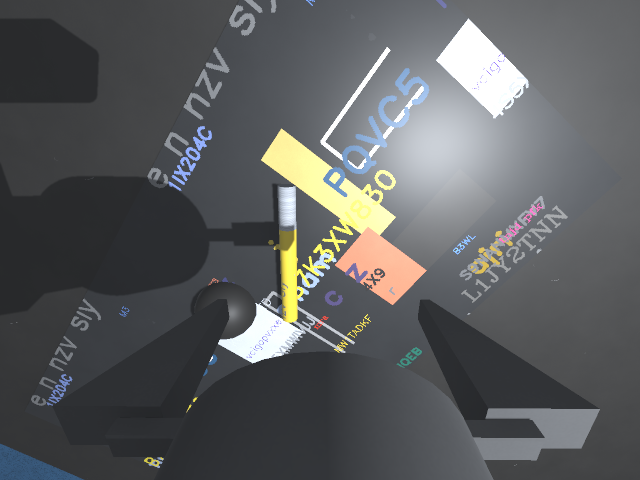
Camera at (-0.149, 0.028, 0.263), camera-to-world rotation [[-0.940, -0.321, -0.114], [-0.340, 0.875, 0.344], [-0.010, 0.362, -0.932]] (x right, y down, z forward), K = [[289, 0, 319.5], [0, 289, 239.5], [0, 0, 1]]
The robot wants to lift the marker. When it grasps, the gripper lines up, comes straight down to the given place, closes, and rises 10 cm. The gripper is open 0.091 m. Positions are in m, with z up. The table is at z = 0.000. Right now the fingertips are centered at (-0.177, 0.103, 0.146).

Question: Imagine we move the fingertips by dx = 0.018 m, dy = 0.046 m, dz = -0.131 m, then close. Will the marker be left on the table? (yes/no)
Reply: yes

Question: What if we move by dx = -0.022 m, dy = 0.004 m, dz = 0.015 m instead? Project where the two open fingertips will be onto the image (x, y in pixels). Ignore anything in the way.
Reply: (263, 349) and (470, 349)

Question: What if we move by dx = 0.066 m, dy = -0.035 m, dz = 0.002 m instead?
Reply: (85, 194) and (310, 194)
